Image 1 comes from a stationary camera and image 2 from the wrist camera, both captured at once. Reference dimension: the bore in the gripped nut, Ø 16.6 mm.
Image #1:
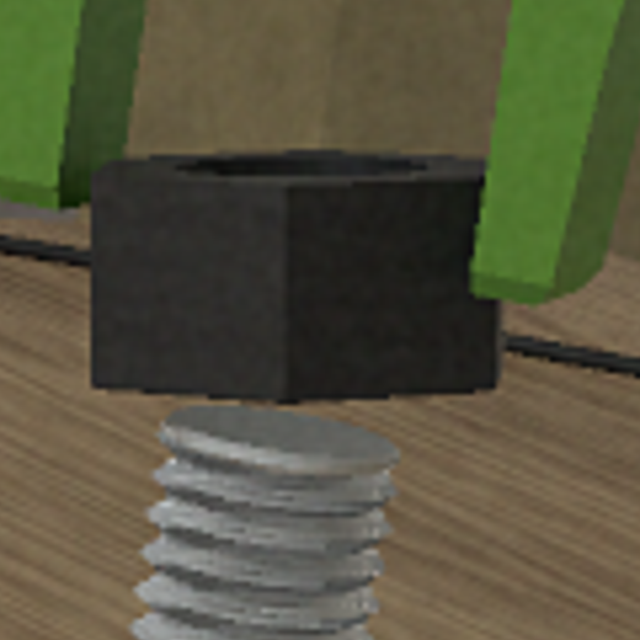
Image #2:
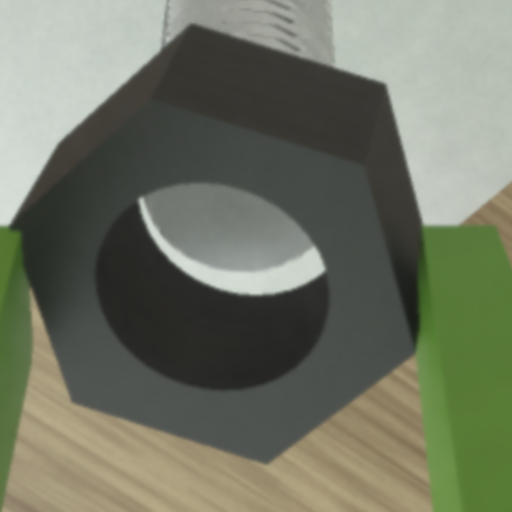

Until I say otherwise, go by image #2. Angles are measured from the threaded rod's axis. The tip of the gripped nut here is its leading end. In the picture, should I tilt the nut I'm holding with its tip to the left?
Yes
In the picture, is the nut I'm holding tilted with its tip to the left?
No
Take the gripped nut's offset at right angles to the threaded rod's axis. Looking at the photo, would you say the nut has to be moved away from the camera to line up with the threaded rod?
Yes
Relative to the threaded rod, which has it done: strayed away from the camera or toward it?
toward
